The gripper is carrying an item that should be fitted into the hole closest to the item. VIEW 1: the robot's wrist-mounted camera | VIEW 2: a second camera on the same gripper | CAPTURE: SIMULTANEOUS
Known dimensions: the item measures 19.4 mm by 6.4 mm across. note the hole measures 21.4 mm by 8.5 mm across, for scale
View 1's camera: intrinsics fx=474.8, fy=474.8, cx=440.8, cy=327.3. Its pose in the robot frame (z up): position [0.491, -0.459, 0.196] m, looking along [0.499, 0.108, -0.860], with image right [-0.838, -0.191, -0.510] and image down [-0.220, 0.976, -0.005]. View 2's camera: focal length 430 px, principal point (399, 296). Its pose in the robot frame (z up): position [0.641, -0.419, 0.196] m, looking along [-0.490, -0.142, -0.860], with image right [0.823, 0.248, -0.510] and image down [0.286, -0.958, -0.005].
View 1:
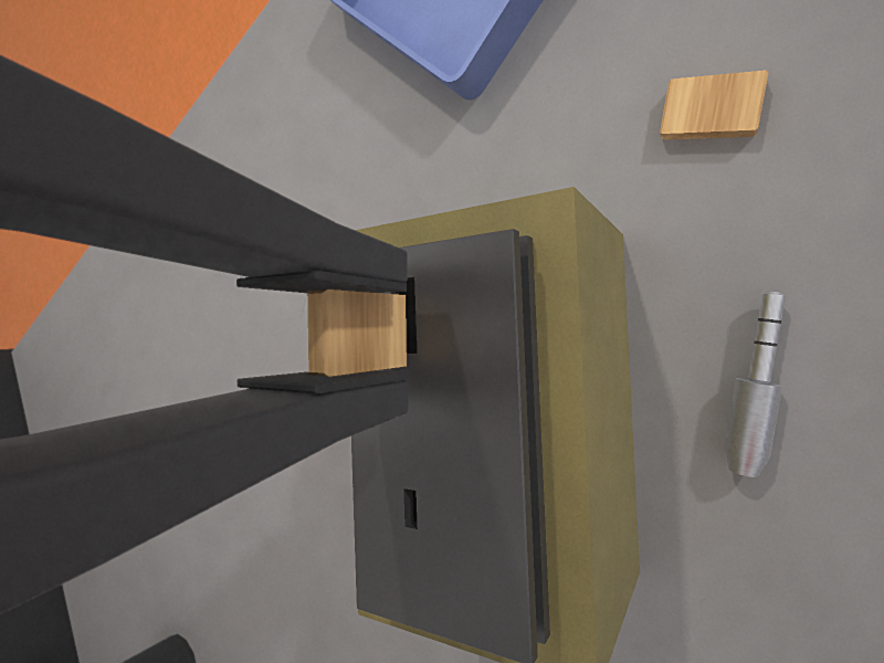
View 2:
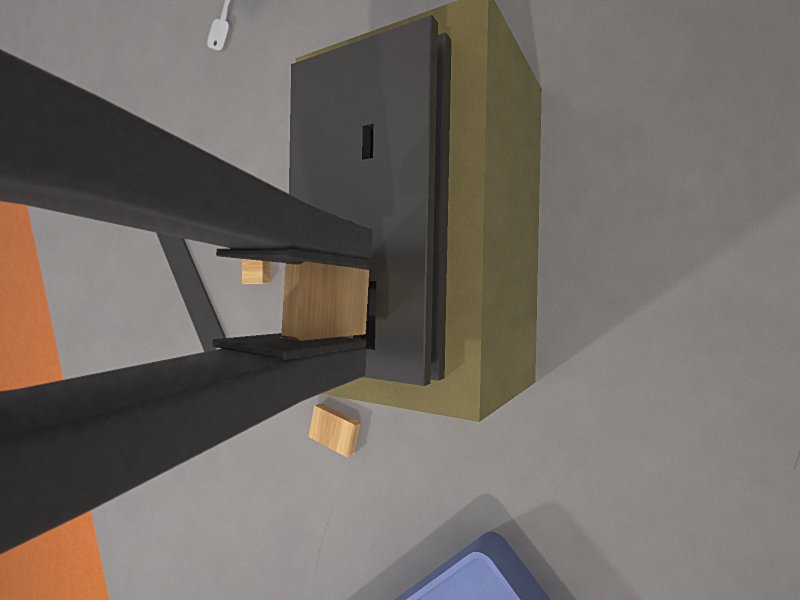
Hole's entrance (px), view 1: (403, 316)
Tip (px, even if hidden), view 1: (398, 330)
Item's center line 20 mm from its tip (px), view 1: (347, 332)
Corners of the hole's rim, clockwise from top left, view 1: (390, 279), (414, 276), (417, 353), (392, 354)
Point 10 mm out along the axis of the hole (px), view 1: (381, 315)
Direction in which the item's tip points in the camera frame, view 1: [0.54, -0.01, 0.84]
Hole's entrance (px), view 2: (364, 314)
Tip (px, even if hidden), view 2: (360, 301)
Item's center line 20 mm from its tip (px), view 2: (318, 300)
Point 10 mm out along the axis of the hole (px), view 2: (344, 315)
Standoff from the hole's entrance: 2.6 mm
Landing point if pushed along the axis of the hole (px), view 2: (364, 301)
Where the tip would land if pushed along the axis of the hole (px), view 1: (403, 330)
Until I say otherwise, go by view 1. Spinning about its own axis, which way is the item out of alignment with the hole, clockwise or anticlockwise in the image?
It's out clockwise.
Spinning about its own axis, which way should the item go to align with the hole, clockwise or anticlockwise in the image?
It should go anticlockwise.
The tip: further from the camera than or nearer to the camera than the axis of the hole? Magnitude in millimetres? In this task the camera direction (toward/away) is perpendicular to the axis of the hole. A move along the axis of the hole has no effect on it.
0.2 mm nearer
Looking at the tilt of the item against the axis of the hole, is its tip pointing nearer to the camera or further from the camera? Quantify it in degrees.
2° nearer
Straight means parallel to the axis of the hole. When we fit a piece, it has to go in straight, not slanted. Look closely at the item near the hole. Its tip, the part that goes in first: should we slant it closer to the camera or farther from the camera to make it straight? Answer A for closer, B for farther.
B
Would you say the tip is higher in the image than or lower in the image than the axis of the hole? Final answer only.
Lower
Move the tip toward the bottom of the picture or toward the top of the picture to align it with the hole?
Up
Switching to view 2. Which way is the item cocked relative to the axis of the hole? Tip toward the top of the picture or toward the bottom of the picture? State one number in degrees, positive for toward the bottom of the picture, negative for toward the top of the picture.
1
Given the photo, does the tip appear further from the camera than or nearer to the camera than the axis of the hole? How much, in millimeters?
0.3 mm nearer
